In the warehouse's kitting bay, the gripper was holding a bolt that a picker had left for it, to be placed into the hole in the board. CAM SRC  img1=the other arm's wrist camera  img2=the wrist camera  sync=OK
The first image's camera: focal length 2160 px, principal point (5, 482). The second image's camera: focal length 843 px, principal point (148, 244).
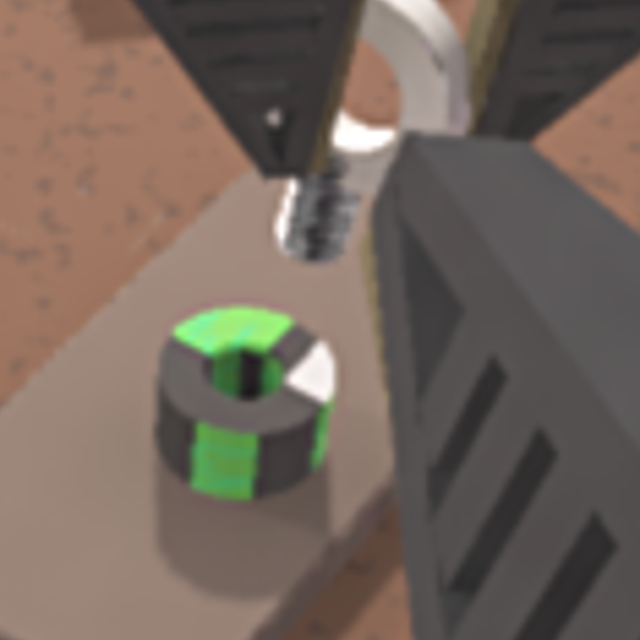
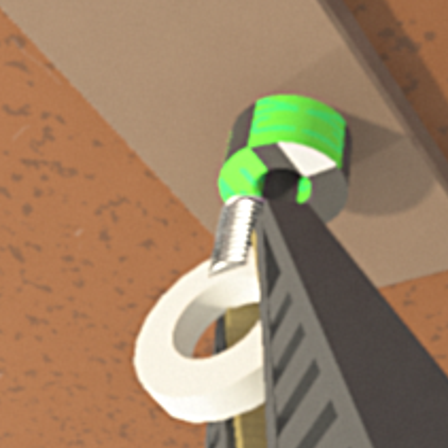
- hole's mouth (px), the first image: (245, 370)
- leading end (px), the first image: (310, 244)
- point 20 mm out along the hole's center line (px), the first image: (258, 241)
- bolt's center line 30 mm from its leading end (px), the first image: (375, 24)
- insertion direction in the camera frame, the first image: [0.01, 0.67, 0.74]
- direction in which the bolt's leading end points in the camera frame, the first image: [-0.12, 0.68, 0.72]
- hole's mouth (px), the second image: (282, 189)
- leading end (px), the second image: (248, 214)
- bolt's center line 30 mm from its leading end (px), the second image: (219, 374)
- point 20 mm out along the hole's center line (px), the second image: (267, 287)
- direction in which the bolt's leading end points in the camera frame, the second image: [0.20, -0.66, 0.73]
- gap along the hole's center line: 14 mm
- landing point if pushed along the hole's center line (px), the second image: (261, 148)
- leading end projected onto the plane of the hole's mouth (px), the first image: (299, 332)

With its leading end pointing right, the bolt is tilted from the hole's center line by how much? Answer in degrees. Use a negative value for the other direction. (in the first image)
-7

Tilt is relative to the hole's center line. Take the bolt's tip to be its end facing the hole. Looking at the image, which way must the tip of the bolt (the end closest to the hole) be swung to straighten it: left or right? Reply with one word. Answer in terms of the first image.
right

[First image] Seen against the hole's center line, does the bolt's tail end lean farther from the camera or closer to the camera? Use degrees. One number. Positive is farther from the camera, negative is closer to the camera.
3

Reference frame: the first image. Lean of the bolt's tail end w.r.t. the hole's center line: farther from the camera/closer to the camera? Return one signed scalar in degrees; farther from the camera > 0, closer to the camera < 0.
3

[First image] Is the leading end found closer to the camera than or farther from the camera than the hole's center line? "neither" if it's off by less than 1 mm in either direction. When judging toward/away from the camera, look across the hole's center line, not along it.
farther

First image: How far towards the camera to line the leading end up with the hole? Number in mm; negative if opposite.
7

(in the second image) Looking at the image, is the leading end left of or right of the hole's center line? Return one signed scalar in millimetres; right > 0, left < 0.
-4

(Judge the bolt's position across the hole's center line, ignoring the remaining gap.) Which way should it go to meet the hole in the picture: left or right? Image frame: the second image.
Right

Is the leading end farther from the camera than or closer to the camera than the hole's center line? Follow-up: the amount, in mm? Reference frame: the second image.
closer, 8 mm
